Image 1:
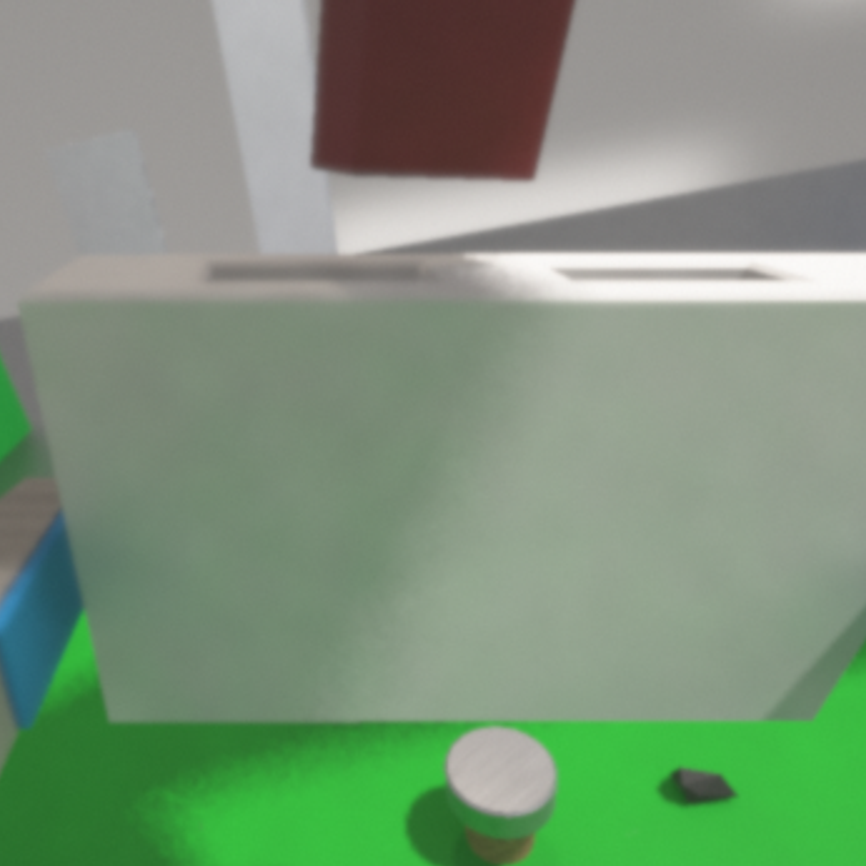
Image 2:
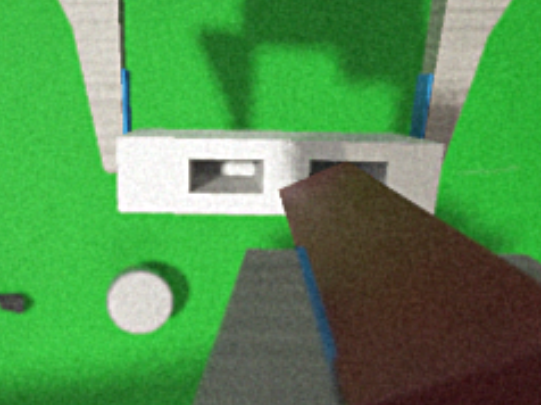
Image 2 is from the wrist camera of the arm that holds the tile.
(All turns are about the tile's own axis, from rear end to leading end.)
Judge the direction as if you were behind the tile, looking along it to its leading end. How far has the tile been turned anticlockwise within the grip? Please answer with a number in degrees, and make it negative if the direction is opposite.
24.2
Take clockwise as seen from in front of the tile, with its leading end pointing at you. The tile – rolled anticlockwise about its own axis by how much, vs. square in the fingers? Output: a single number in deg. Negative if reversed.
-24.2
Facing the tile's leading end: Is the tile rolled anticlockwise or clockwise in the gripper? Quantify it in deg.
24.2° clockwise
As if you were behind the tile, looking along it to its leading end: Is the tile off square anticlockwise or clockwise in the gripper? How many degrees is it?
24.2° anticlockwise
